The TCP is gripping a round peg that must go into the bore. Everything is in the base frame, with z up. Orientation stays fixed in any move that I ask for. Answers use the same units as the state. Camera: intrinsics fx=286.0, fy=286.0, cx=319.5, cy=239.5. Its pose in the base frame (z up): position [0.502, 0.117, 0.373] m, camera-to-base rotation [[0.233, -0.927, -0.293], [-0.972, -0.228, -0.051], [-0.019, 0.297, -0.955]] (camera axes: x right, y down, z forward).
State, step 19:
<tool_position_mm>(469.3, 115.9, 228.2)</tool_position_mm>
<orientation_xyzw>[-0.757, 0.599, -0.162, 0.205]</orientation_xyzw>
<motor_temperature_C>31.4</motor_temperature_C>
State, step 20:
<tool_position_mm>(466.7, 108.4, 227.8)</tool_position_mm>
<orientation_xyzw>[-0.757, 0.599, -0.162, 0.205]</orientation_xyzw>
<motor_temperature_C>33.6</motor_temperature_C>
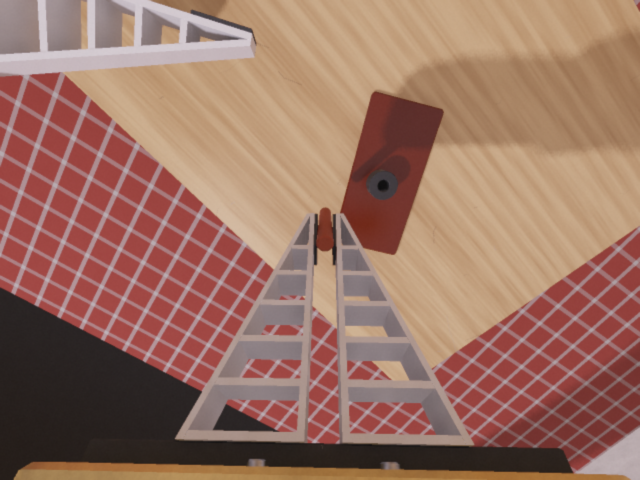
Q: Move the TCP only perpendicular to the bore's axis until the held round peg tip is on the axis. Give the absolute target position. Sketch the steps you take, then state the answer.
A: Now at (466.7, 108.4, 227.8)
Move by (24.8, -35.1, 0.0)
x: 466.7 + 24.8 = 491.5
y: 108.4 - 35.1 = 73.3
z: 227.8 + 0.0 = 227.8
Final answer: (491.5, 73.3, 227.8)

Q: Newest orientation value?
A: [-0.757, 0.599, -0.162, 0.205]
